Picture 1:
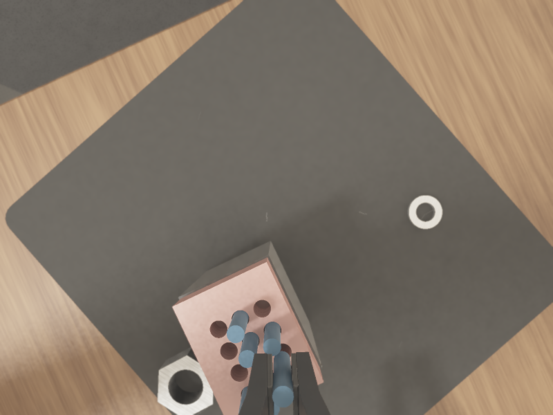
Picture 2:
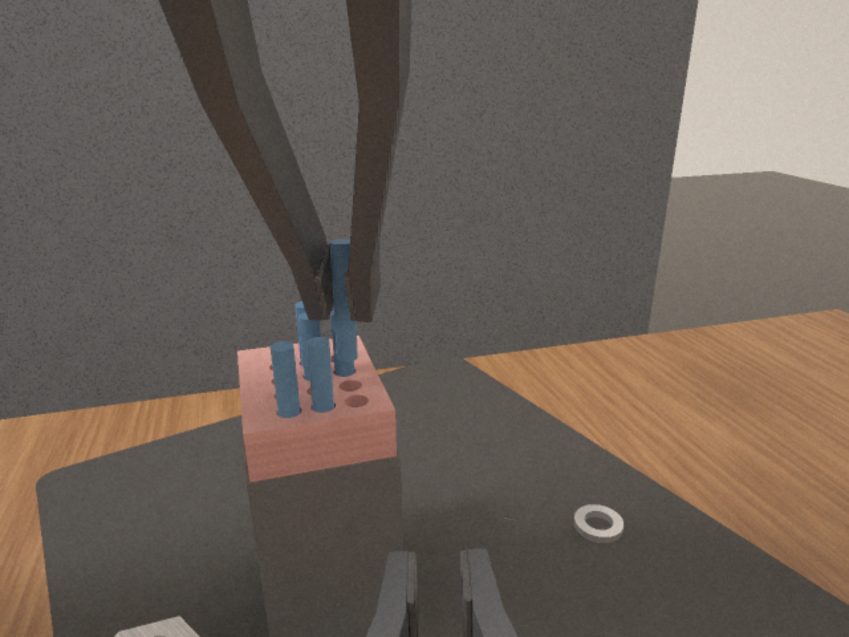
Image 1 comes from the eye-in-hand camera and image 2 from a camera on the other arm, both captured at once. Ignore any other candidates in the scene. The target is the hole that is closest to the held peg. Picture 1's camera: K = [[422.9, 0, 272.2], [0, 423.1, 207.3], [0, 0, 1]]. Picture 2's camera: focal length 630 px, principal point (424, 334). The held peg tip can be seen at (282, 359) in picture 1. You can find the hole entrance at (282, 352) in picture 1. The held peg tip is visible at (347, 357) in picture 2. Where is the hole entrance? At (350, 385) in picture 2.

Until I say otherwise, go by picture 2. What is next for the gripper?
Tilt the held peg's rear end 3° toward the camera, pivoting on its leading end. Move the held peg 0.7 mm toward the camera. Then guide it straight in.
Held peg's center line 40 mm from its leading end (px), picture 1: (282, 393)
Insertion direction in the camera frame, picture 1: [0.01, 0.00, 1.00]
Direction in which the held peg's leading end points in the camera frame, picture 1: [0.01, 0.05, 1.00]
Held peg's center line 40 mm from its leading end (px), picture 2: (341, 249)
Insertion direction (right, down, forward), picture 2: [0.01, 0.91, 0.41]
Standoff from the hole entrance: 11.3 mm
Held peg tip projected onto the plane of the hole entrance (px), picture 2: (349, 384)
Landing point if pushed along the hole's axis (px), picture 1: (281, 351)
